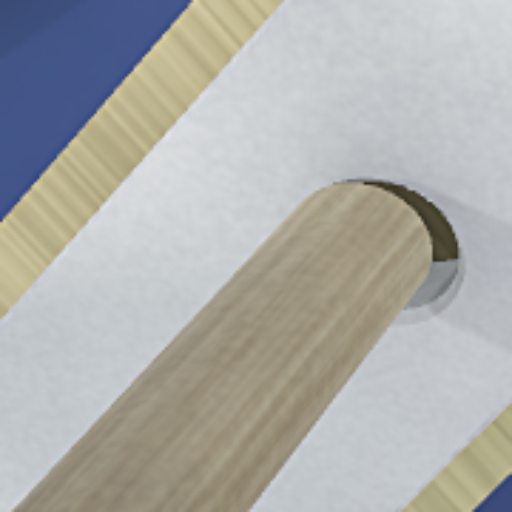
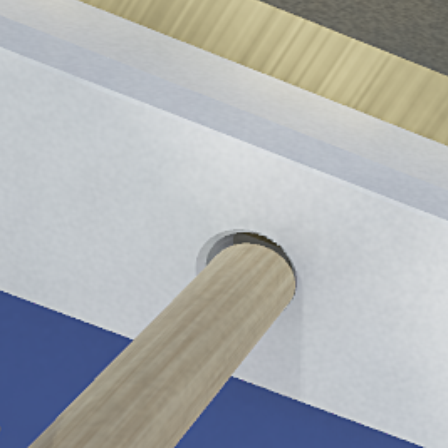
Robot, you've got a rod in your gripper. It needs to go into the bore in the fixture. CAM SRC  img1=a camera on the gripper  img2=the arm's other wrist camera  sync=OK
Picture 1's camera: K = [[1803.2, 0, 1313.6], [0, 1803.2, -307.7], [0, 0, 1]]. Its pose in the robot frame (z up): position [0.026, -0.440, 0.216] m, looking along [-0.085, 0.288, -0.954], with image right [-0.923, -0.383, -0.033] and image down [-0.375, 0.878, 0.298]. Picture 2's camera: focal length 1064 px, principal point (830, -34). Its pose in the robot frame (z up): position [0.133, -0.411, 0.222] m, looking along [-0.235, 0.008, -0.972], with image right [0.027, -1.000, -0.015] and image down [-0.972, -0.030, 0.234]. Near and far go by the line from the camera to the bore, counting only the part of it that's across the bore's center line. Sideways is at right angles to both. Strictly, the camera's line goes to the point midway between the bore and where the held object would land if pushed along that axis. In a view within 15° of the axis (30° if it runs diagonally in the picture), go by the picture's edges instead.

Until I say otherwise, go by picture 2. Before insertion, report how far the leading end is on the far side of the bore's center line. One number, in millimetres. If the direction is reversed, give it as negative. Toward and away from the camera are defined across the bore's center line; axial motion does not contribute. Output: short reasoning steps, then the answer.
Picture 2: leading end at (256, 275), bore at (246, 275)
Picture 1: leading end at (366, 237), bore at (380, 253)
Let g be the gap along the axis, d the offset away from picture 2's camera, and s the offset downward in picture 2
s ≈ 0.9 mm
In picture 2 it looks -0.7 mm out along the axis: 0.65 g + 0.76 d = -0.7
In picture 1 it looks -1.4 mm across the axis (right is positive): 0.9 d + 0.43 s = -1.4
Solving: g = 1.2 mm, d = -2.0 mm
Answer: -2.0
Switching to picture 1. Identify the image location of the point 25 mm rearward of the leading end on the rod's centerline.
(164, 477)
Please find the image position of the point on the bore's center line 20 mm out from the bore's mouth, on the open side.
(212, 441)
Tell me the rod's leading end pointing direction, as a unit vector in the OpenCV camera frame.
[-0.02, -0.28, 0.96]
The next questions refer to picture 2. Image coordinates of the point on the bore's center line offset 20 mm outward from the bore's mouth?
(142, 373)
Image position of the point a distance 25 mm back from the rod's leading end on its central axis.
(133, 415)
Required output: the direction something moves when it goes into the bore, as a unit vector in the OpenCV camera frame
[0.01, -0.23, 0.97]
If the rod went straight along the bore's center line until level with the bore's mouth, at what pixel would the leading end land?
(262, 270)
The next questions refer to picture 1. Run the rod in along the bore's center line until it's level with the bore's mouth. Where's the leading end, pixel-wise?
(376, 227)
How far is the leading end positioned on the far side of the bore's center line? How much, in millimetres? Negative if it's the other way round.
-1.7
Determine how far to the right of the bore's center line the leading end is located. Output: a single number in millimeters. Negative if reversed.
-1.5
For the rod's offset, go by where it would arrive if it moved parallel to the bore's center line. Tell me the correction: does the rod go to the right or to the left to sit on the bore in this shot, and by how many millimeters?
To the right, 1.5 millimeters
